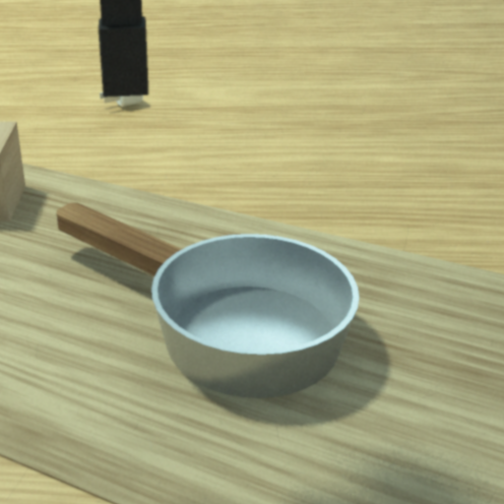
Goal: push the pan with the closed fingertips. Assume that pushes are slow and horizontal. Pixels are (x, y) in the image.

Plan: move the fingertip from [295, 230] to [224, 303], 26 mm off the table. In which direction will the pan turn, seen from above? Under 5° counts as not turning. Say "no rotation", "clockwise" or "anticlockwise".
anticlockwise
